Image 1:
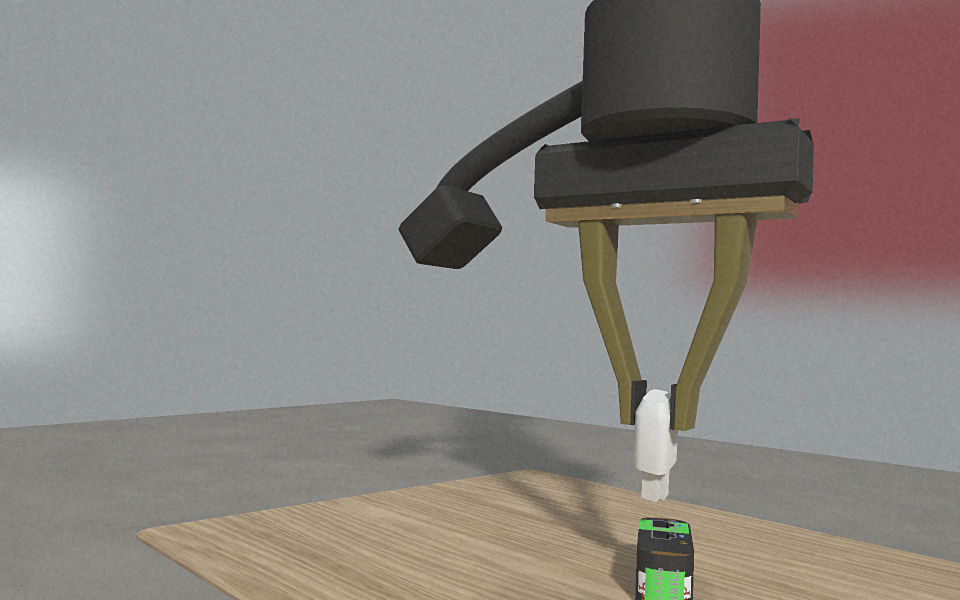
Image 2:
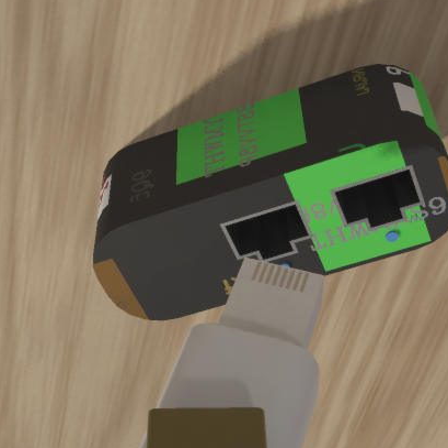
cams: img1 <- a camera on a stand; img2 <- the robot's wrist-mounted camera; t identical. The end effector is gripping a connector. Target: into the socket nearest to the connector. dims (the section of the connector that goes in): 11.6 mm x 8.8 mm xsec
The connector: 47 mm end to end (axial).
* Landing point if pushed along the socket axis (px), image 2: [276, 209]
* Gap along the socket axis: 0.0163 m
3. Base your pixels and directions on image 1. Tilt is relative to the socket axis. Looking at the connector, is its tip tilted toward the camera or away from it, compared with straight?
away
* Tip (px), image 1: [653, 494]
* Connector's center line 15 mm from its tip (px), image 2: [254, 363]
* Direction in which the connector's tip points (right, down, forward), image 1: [0.04, 0.95, 0.32]
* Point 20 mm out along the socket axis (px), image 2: [274, 320]
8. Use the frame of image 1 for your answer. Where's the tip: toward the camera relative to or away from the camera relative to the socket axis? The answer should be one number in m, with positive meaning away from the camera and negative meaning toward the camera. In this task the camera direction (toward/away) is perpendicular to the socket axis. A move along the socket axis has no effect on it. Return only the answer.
+0.0029
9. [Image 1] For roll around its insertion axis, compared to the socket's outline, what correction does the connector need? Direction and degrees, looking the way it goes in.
Counterclockwise 21°
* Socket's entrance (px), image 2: [266, 230]
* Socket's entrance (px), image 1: [661, 534]
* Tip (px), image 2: [284, 280]
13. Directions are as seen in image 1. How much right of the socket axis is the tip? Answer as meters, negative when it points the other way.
-0.0036
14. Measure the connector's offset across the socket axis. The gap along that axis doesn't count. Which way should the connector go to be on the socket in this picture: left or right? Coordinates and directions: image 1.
right
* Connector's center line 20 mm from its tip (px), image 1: [655, 453]
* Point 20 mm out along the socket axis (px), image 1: [662, 487]
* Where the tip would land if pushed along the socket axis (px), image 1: [652, 532]
